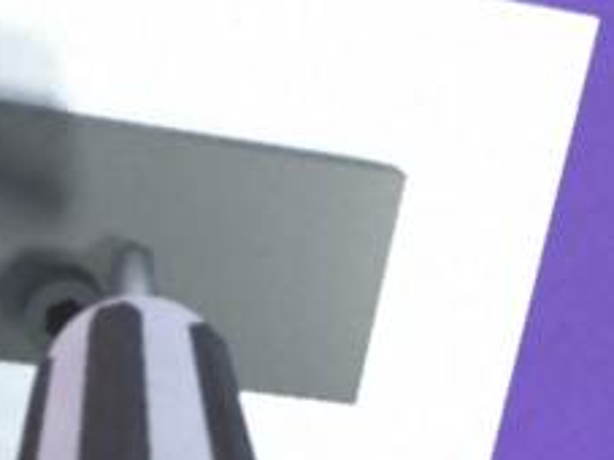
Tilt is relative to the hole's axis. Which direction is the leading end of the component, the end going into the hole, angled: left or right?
right
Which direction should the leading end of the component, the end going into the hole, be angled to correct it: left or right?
left
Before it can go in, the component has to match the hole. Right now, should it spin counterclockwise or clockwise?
clockwise
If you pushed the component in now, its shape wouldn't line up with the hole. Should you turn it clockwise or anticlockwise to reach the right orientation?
Turn it clockwise.
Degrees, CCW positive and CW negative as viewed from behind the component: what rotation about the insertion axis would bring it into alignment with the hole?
-16°
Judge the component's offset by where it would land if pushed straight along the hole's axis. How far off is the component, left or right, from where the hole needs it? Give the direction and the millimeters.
12.9 mm right
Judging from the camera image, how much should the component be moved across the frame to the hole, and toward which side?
12.9 mm toward the left
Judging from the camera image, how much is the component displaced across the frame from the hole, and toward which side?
12.9 mm toward the right
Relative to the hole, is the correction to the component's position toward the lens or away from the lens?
Away from the lens
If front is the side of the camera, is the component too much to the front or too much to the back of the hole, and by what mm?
Too much to the front, 9.9 mm.
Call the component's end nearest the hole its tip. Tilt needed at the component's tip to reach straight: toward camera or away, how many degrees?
Toward, 5°
